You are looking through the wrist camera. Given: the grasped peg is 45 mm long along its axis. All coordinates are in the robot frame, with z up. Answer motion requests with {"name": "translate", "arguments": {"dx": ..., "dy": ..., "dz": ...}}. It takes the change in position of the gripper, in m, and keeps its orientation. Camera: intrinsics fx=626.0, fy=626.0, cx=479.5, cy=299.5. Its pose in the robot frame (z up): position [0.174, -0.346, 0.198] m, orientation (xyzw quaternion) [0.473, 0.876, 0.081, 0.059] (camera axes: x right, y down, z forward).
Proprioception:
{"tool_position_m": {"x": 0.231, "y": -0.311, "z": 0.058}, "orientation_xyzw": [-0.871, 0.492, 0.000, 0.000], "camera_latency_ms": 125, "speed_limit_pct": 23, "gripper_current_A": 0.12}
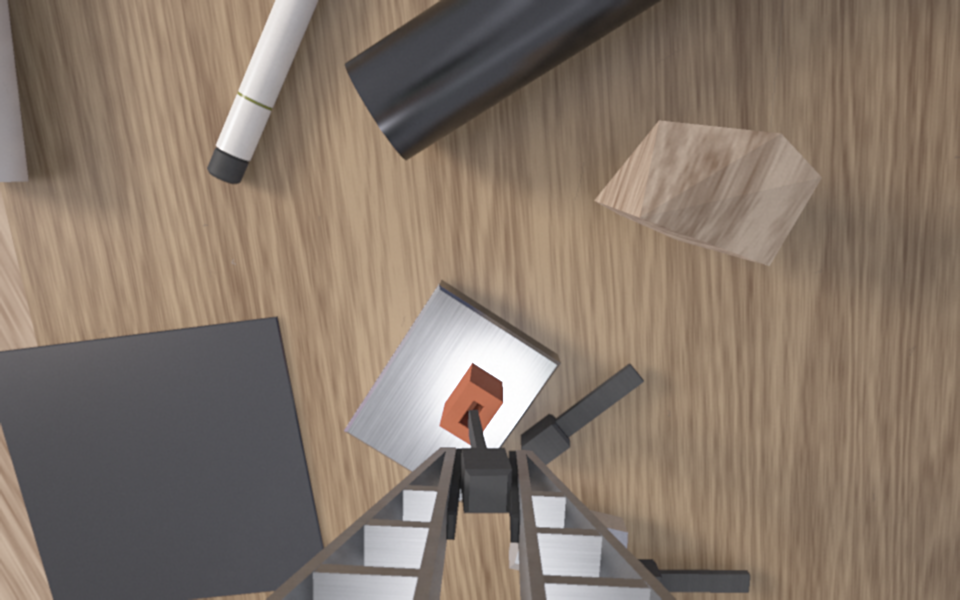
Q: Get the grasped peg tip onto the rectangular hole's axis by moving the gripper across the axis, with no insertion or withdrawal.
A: {"name": "translate", "arguments": {"dx": 0.000, "dy": -0.001, "dz": 0.000}}

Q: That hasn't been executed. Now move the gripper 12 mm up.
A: {"name": "translate", "arguments": {"dx": 0.000, "dy": 0.000, "dz": 0.012}}
